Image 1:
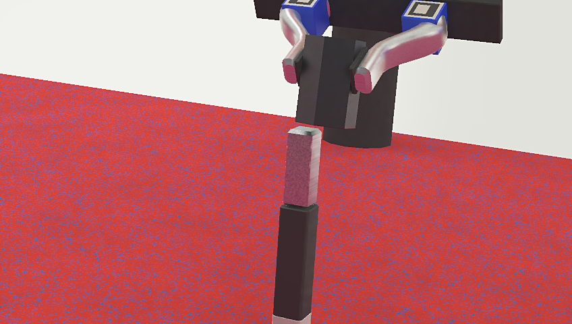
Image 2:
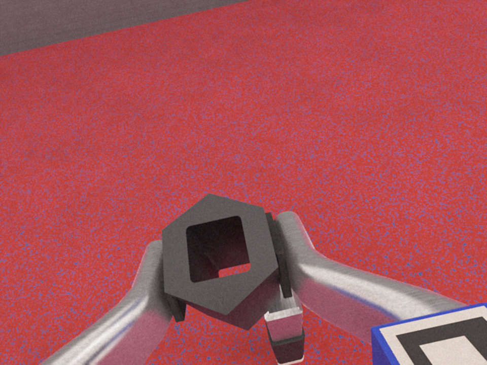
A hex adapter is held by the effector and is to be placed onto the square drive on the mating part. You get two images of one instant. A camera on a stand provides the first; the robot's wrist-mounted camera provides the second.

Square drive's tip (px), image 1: x=305, y=128
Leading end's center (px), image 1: x=325, y=125
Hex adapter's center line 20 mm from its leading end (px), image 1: x=330, y=82
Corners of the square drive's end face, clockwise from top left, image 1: x=290, y=128, x=299, y=125, x=319, y=128, x=311, y=131
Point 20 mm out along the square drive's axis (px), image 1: x=308, y=86
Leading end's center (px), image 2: x=240, y=285
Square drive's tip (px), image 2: x=279, y=296
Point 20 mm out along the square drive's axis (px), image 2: x=275, y=274
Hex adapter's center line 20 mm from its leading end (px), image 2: x=230, y=270
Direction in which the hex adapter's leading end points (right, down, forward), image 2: [0.12, 0.50, 0.86]
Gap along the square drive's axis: 4 mm
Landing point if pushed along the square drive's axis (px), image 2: x=241, y=289
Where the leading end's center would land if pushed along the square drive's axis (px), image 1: x=324, y=133

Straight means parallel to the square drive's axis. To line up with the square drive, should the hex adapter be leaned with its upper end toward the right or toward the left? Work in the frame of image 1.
Its upper end should be leaned toward the left.

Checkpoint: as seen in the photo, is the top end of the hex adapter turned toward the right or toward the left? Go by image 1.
right

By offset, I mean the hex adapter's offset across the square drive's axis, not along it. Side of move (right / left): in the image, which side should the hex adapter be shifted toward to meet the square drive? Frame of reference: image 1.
Left

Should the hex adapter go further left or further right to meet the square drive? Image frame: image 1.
left

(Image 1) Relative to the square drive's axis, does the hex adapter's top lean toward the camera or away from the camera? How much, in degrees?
Away, 7 degrees

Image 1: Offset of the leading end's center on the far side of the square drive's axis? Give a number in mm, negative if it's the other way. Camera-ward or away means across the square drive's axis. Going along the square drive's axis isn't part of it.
-9
